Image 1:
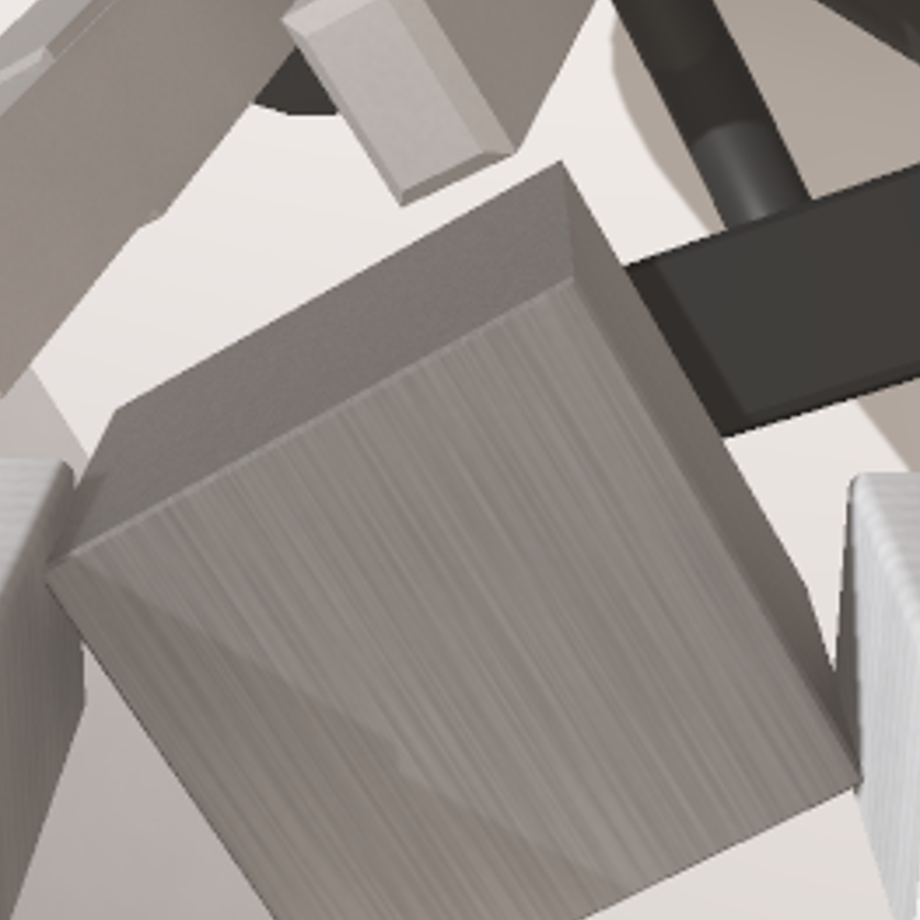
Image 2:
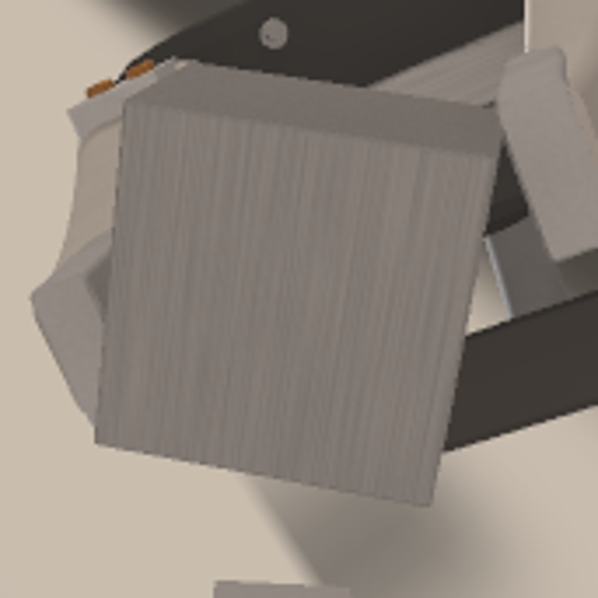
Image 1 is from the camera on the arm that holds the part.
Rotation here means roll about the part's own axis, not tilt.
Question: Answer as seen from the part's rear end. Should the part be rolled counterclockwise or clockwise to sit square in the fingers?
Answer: clockwise
